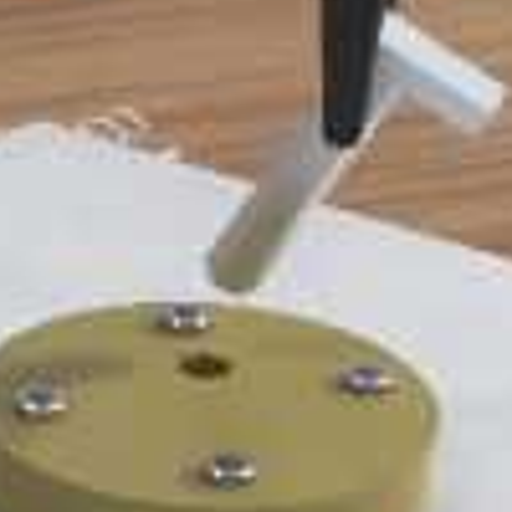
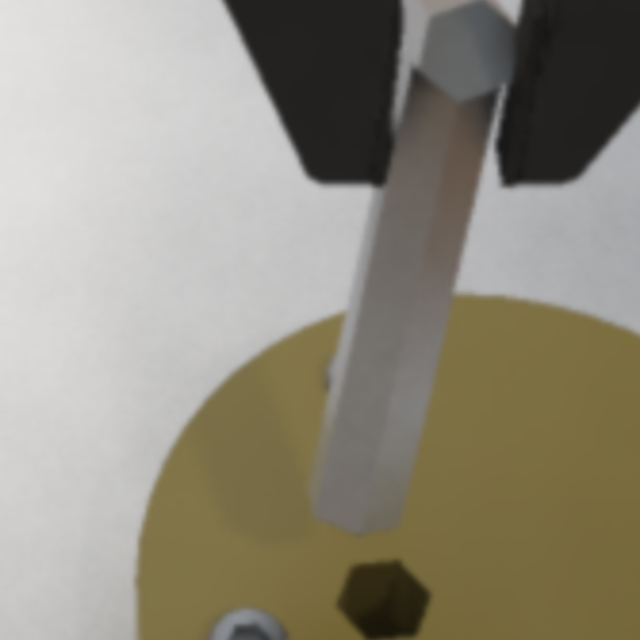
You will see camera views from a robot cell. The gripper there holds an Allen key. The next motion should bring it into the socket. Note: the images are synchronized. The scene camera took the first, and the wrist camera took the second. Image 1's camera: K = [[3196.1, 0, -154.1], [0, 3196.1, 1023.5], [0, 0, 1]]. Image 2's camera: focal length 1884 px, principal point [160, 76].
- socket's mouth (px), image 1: [205, 366]
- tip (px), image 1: [226, 277]
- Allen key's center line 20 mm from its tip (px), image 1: [313, 160]
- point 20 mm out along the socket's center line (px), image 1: [218, 212]
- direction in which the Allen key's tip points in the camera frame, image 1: [-0.42, 0.52, 0.74]
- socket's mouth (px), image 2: [383, 600]
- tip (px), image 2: [351, 513]
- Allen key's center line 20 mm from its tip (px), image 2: [407, 267]
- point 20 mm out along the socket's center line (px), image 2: [407, 457]
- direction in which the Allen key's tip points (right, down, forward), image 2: [-0.17, 0.94, 0.29]
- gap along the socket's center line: 11 mm
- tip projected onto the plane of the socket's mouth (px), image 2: [342, 585]
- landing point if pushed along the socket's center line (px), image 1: [219, 357]
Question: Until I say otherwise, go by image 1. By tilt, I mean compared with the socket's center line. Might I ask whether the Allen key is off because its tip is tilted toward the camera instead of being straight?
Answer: No
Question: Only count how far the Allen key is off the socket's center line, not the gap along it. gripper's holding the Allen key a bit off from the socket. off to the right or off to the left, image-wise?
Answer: to the right
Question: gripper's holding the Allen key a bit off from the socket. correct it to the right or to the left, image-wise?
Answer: to the left
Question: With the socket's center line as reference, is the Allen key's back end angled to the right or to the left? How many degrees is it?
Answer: 26° right
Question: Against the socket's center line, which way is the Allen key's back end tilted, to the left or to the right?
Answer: right
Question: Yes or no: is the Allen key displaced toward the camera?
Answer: No
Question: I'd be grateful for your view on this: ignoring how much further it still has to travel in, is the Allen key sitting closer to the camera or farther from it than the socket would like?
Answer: farther
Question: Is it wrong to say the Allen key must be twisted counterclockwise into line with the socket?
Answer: Yes
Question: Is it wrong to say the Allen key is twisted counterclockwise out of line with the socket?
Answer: No
